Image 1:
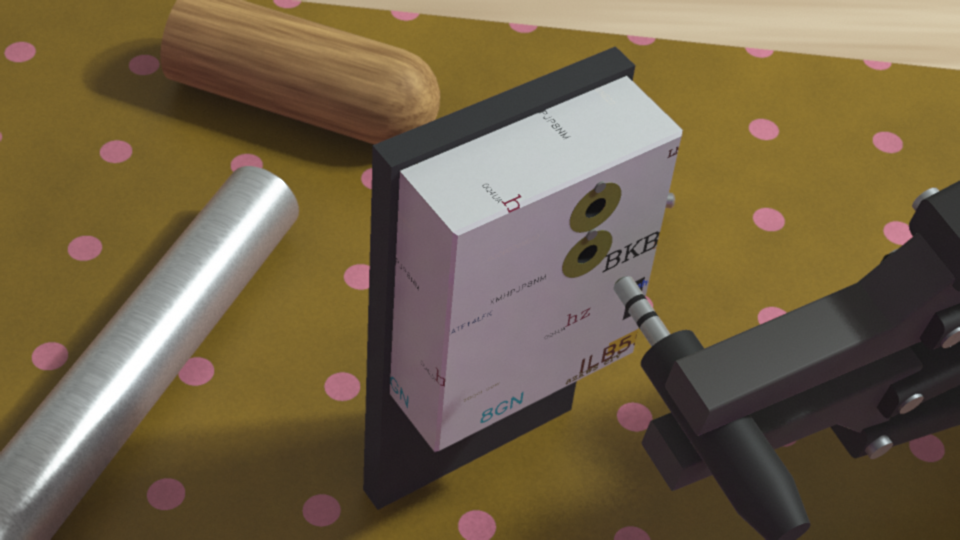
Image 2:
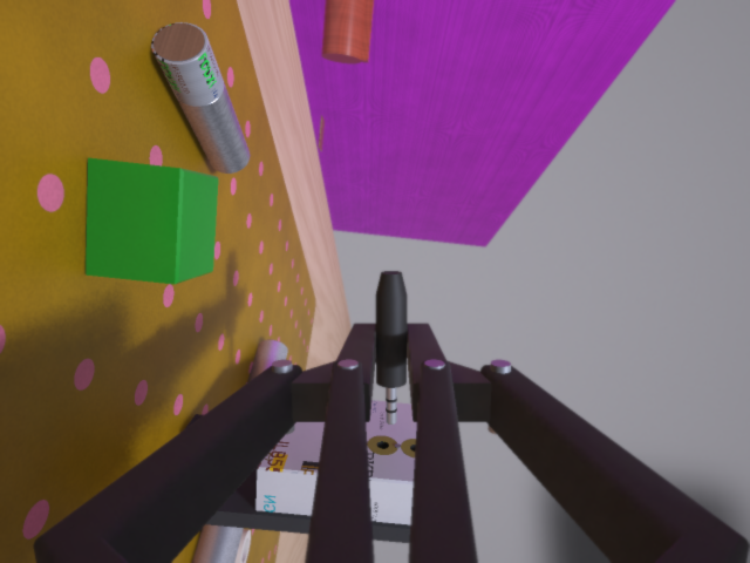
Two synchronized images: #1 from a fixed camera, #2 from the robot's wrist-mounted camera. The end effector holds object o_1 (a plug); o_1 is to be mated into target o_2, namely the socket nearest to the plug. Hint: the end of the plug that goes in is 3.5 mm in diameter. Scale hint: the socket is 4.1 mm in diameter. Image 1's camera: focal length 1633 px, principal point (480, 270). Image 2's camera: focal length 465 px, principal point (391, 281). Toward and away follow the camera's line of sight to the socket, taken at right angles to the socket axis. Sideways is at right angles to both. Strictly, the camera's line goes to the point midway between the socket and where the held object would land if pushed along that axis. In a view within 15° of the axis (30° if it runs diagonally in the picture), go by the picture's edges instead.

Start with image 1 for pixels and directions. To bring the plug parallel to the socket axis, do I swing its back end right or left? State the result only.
Right

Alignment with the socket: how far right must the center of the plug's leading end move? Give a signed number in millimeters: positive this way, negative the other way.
-1.0

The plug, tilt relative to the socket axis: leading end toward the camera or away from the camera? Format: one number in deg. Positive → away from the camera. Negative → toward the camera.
-2

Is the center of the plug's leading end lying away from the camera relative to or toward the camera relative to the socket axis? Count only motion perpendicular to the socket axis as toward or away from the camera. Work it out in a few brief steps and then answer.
Image 1: leading end at (621, 281), socket at (587, 254)
Image 2: leading end at (391, 422), socket at (382, 445)
Let g be the gap along the axis, d the offset away from image 1's camera, and s the offset to the right in image 1
s ≈ 1.0 mm
In image 1 it looks 6.8 mm out along the axis: 0.87 g + 0.49 d = 6.8
In image 2 it looks 1.8 mm across the axis (right is positive): -0.81 d + 0.58 s = 1.8
Solving: g = 8.7 mm, d = -1.5 mm
Final answer: Toward
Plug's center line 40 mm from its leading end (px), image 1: (759, 486)
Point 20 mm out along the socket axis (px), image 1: (663, 337)
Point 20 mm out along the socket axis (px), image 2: (389, 390)
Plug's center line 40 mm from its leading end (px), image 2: (391, 300)
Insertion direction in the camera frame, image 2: [-0.11, 0.95, 0.29]
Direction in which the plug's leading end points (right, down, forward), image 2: [0.00, 0.98, 0.20]
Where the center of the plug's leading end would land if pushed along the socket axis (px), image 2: (388, 445)
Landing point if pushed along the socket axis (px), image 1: (589, 246)

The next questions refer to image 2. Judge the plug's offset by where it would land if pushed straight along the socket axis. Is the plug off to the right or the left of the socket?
It's off to the right.

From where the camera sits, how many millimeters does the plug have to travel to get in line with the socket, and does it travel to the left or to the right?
1.8 mm, to the left
